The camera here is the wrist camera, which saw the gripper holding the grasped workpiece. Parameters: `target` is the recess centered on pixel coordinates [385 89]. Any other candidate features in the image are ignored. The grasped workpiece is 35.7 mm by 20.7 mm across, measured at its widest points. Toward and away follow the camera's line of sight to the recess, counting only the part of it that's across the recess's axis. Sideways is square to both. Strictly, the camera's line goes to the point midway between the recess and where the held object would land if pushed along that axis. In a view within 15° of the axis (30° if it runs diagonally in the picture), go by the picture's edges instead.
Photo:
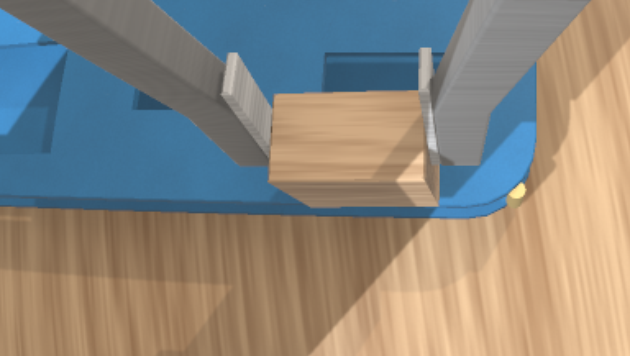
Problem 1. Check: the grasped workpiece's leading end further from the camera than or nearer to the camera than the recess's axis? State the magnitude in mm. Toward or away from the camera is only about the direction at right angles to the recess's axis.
Nearer, 22.0 mm

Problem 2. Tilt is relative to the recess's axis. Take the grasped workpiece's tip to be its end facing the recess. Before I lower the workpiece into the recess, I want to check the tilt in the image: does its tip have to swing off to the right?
No

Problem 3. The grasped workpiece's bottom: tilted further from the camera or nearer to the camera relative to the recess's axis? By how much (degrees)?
Further, 1°

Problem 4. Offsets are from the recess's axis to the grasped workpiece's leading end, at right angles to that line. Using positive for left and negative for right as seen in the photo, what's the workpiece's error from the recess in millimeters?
+12.8 mm

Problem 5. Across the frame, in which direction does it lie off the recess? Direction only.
left

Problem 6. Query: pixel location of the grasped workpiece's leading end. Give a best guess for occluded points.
x=374, y=170

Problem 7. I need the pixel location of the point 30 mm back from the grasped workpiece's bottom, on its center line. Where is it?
x=353, y=144

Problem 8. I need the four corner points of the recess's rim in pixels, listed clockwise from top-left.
x=324, y=52, x=452, y=52, x=450, y=128, x=318, y=127

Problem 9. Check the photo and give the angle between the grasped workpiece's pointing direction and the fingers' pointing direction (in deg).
8°

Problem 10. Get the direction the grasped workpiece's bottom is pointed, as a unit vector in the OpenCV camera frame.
[0.03, 0.18, 0.98]

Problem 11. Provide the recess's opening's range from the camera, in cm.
20.9 cm

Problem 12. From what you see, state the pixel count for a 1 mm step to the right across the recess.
3.4

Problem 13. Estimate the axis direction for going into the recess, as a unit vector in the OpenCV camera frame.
[0.01, 0.21, 0.98]

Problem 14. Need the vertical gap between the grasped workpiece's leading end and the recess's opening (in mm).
5.4 mm

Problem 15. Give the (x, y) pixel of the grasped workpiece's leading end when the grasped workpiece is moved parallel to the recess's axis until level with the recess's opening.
x=377, y=174

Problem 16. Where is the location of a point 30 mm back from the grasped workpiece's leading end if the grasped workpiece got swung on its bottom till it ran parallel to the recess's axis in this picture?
x=356, y=140

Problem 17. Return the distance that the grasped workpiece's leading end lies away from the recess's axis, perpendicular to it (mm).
25.4 mm
